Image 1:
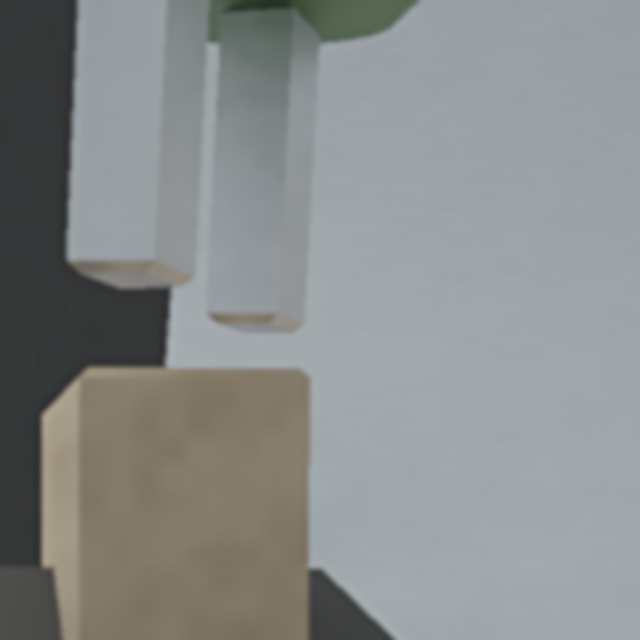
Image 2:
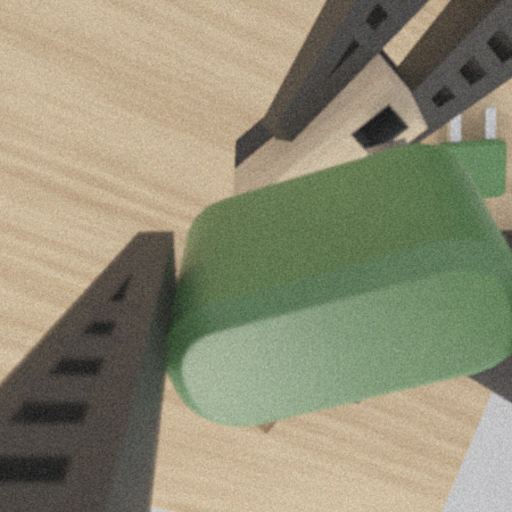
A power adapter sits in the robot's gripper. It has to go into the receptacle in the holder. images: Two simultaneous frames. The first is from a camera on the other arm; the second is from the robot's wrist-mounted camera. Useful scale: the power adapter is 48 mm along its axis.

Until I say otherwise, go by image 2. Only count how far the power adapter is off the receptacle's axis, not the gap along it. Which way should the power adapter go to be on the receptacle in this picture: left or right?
right
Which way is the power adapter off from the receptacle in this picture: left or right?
left
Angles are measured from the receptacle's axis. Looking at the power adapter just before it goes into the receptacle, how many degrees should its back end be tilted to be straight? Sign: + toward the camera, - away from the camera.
-2°
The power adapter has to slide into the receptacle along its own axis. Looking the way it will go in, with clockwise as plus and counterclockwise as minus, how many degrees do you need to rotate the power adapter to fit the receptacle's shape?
-23°
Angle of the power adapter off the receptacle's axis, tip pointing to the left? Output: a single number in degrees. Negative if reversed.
-1
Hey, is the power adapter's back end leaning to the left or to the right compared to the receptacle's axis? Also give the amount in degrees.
left, 1°
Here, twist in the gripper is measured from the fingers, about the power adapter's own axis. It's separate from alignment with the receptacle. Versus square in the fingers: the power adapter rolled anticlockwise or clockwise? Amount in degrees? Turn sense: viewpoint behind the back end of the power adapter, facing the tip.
anticlockwise, 18°
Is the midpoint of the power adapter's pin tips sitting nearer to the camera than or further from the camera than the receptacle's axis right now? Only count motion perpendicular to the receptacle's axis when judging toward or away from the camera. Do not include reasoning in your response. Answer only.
nearer
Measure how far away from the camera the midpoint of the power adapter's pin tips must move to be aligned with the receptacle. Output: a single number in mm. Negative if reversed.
2.1
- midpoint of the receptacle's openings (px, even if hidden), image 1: [153, 391]
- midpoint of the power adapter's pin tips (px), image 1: [200, 306]
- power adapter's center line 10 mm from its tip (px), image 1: [210, 105]
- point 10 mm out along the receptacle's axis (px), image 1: [154, 192]
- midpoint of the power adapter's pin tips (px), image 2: [320, 173]
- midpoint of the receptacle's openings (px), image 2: [326, 172]
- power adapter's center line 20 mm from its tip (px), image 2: [328, 230]
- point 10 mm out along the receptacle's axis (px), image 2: [331, 200]
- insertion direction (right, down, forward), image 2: [0.02, -0.51, 0.86]
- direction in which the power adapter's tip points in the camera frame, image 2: [0.05, -0.48, 0.88]
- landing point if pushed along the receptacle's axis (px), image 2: [318, 162]
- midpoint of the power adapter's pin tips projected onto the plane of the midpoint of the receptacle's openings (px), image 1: [199, 391]
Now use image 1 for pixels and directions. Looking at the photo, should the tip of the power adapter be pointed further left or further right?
It should be pointed further right.
